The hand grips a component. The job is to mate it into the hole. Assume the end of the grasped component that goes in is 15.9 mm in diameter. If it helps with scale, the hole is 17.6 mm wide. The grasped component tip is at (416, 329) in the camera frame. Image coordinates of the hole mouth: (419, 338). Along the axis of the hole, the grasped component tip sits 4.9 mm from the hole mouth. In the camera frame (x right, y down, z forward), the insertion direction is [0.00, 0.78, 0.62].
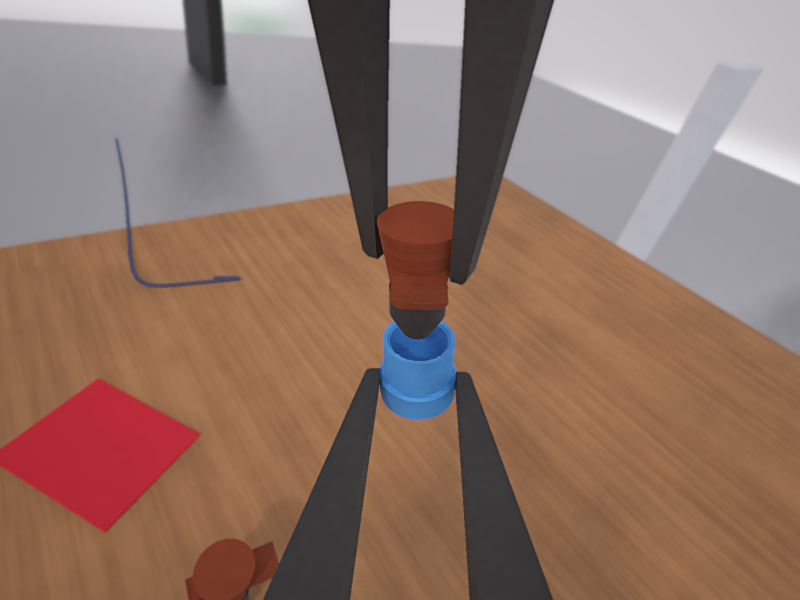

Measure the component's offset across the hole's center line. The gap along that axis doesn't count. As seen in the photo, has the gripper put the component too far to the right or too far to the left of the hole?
It has put it too far to the left.

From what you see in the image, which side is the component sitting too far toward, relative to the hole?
The left

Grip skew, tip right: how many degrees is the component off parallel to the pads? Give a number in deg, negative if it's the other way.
-0.7

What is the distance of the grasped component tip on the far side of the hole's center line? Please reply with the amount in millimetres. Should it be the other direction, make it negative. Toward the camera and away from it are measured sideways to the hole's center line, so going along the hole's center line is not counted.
-1.5

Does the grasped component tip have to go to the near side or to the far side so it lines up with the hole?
Far side

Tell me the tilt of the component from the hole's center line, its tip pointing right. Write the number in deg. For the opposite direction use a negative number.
-0.4
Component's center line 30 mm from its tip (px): (420, 240)
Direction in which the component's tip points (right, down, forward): [-0.01, 0.78, 0.63]
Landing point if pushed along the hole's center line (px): (416, 341)
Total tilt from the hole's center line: 0.6 degrees
